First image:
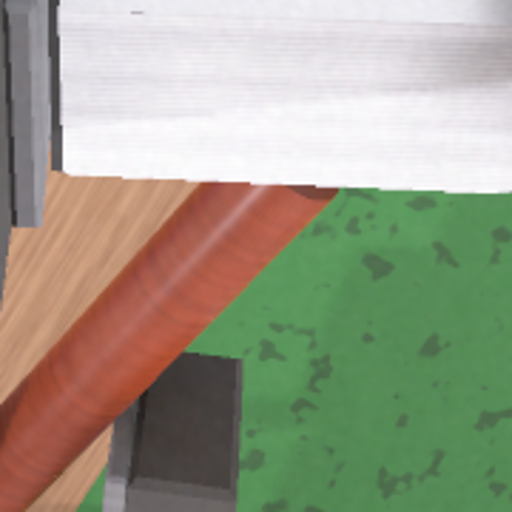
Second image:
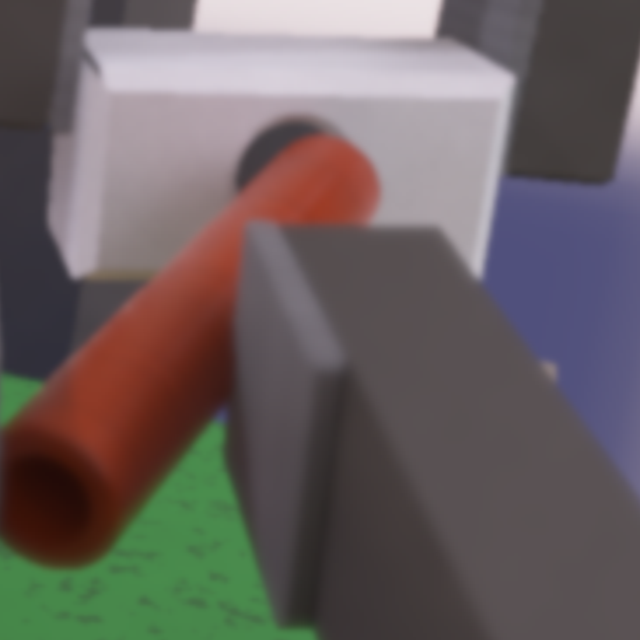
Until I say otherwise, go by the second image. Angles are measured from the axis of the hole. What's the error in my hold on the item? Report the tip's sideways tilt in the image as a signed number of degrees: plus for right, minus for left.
32.8°
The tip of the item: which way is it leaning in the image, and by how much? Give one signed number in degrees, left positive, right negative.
-32.8°
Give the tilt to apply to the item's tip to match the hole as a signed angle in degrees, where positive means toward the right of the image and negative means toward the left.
-32.8°
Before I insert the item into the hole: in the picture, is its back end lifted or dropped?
Dropped
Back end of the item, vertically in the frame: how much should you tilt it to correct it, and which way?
2.3°, up
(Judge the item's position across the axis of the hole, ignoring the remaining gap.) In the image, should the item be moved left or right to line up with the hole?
Left
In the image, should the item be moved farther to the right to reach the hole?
No
